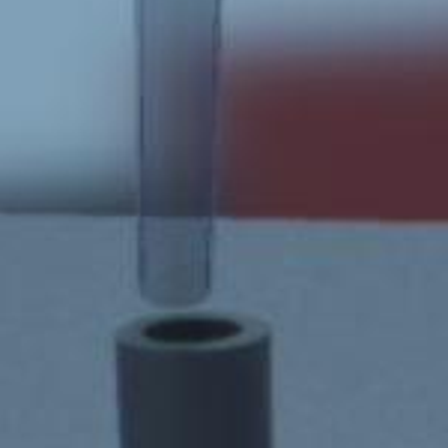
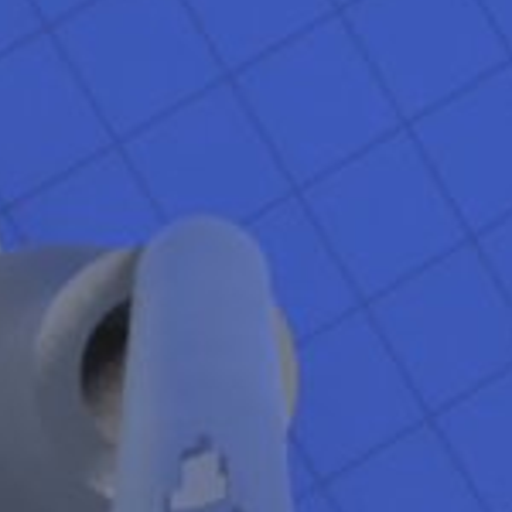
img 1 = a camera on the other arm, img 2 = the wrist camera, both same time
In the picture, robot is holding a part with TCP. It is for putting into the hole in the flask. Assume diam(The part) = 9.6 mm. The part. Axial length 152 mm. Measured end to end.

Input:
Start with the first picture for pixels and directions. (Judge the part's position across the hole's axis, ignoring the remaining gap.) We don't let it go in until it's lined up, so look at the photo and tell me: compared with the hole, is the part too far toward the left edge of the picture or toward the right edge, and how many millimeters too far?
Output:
Toward the left edge, 2 mm
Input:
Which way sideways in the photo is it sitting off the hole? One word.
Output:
left
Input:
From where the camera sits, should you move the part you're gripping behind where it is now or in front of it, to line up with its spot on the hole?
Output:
In front
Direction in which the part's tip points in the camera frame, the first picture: [0.07, 0.79, 0.60]
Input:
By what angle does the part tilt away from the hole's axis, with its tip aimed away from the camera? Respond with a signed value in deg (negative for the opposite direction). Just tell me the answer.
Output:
20
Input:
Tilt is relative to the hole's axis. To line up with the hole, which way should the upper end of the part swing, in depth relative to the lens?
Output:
Away from the lens
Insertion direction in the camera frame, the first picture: [0.07, 0.95, 0.30]
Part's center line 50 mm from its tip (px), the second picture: [202, 462]
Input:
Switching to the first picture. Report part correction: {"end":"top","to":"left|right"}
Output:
{"end":"top","to":"left"}
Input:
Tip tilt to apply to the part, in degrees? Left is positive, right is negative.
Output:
-2°
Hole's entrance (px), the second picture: [165, 376]
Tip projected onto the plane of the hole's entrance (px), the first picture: [176, 318]
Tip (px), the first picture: [175, 288]
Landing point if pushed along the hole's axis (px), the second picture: [193, 287]
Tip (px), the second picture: [202, 282]
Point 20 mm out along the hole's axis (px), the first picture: [186, 168]
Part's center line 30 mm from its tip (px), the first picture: [177, 65]
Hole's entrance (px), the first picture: [191, 330]
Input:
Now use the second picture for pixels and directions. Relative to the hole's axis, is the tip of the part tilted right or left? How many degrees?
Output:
Right, 9°
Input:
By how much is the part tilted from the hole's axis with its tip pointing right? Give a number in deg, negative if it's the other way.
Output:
9
